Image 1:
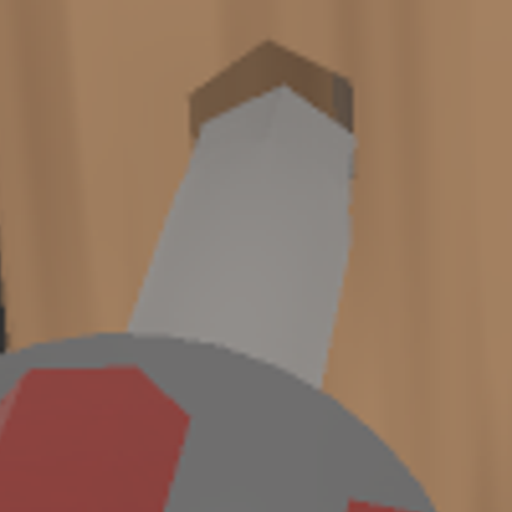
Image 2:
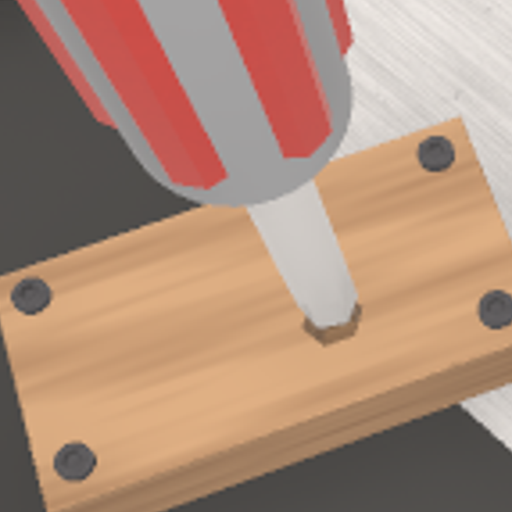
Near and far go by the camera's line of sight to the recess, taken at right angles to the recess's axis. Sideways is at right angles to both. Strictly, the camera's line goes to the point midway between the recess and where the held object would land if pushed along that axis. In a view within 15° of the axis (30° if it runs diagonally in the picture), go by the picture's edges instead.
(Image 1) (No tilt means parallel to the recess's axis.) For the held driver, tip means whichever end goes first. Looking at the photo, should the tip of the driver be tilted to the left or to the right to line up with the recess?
To the left.
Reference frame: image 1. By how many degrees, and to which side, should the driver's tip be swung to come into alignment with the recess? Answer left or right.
9.4 degrees, left
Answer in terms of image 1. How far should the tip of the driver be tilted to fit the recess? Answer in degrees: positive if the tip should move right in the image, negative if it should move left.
-9.4°
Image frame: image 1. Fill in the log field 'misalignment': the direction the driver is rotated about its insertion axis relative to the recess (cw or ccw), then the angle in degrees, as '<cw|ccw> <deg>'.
cw 8.0
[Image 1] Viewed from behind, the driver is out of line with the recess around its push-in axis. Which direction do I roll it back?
Counterclockwise
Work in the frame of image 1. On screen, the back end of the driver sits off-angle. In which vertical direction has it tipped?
Down
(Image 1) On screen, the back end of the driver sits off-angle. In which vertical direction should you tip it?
Up
